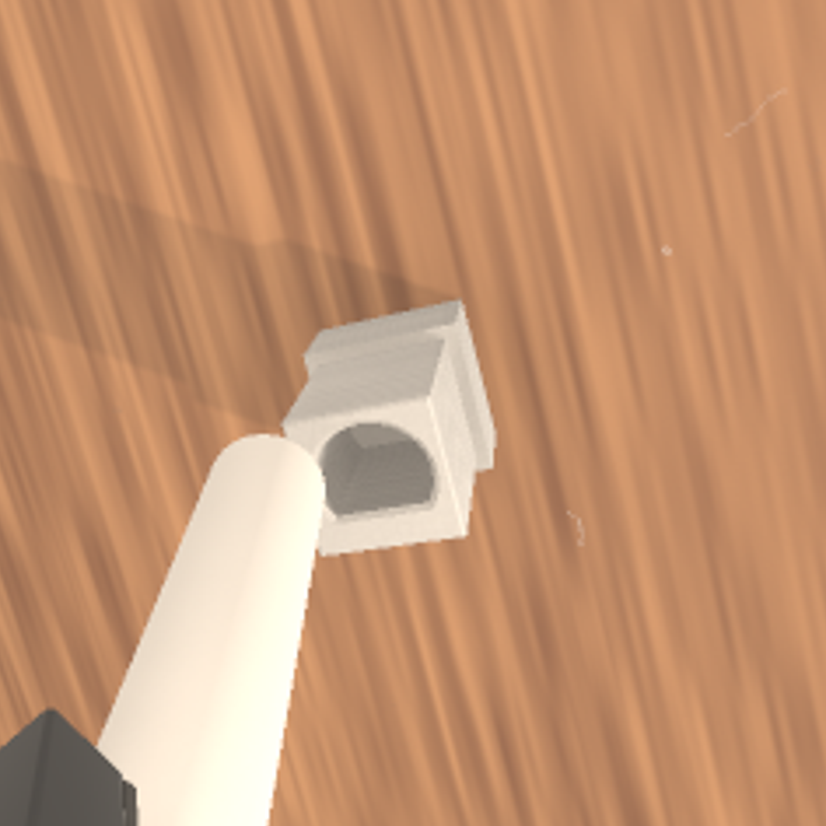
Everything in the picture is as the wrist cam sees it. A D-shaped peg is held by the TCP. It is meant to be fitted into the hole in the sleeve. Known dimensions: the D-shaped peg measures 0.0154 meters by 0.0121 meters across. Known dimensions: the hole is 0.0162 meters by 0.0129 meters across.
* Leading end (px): (266, 488)
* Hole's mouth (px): (372, 480)
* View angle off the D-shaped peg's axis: 26°
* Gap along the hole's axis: 10.8 mm
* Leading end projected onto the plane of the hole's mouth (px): (283, 458)

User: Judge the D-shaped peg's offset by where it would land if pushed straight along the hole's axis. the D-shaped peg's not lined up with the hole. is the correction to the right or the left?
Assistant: to the right

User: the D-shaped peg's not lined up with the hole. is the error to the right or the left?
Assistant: to the left

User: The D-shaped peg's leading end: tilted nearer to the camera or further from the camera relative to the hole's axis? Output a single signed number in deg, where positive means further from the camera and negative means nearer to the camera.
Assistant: 0
